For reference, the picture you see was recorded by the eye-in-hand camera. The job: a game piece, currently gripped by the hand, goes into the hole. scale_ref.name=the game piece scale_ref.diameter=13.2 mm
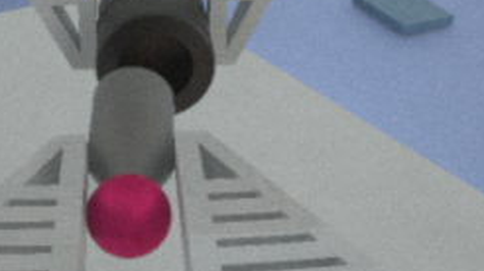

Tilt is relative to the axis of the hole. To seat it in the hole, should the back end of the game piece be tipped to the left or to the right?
right
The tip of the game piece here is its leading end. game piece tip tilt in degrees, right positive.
1.9
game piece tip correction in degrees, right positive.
-1.9
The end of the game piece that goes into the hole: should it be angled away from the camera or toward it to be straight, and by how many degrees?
Away from the camera, 2.9°
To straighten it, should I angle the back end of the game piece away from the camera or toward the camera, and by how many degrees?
Toward the camera, 2.9 degrees
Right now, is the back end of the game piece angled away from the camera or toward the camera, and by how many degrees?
Away from the camera, 2.9 degrees
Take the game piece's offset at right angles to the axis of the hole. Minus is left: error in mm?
-4 mm
